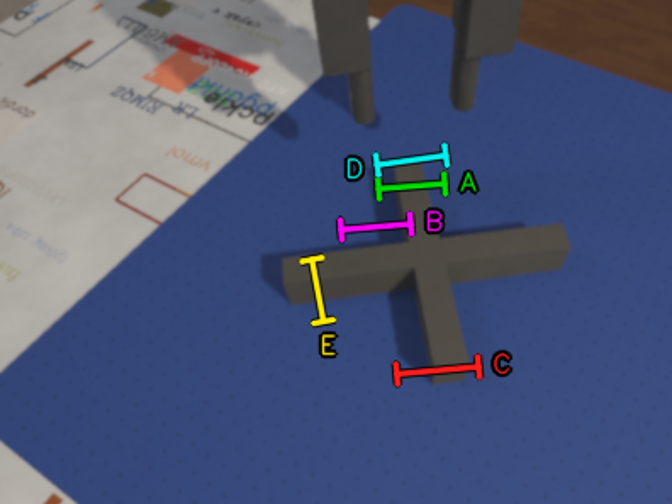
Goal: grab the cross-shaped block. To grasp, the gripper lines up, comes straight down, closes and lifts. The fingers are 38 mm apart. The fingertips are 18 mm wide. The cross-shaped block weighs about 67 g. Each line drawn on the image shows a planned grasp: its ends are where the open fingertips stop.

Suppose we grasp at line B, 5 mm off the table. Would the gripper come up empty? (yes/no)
yes
